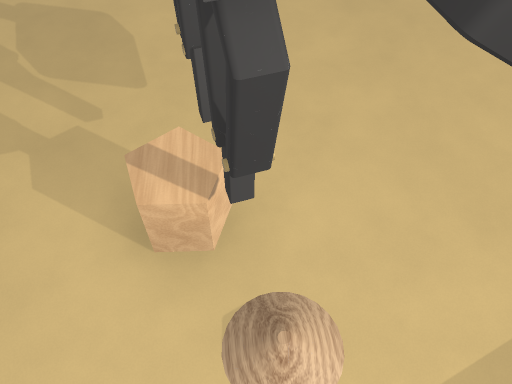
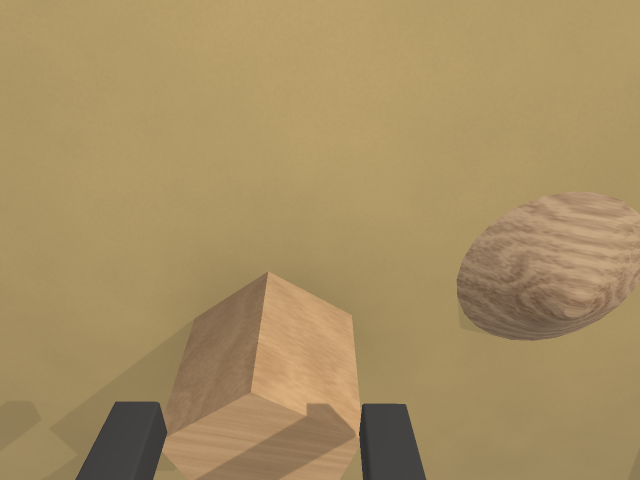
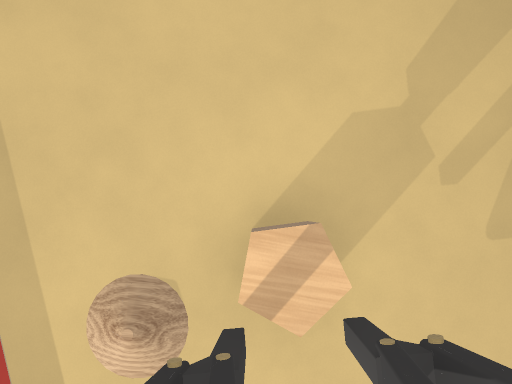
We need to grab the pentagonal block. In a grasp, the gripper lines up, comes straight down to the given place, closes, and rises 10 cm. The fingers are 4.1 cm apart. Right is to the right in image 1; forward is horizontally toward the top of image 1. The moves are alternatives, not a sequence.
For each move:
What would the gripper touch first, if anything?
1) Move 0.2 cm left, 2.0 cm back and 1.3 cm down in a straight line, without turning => The pentagonal block
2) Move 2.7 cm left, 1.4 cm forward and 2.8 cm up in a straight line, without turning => Nothing
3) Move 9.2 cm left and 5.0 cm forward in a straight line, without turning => Nothing
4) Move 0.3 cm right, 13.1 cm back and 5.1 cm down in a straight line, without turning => The pentagonal block
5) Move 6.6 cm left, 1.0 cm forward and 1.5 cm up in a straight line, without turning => Nothing
